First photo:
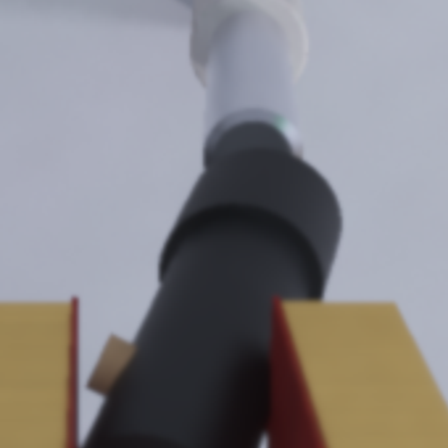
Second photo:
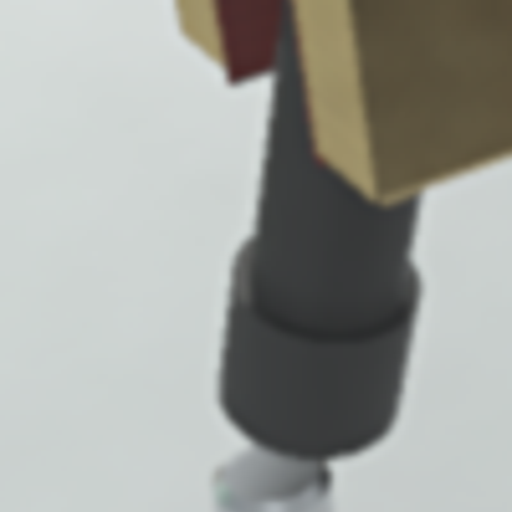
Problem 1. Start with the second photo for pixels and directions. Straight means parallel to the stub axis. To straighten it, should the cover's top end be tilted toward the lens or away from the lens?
Away from the lens, 7.5 degrees.

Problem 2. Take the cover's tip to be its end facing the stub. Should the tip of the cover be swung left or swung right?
It should be swung right.

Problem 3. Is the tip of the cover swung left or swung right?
It's swung left.

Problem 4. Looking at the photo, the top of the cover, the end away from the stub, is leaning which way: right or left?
right

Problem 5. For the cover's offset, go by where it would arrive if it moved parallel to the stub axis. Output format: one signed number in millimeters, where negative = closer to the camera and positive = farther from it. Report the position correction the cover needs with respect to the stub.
-3

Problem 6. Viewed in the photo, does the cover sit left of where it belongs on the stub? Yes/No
No

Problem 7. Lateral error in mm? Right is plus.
4 mm
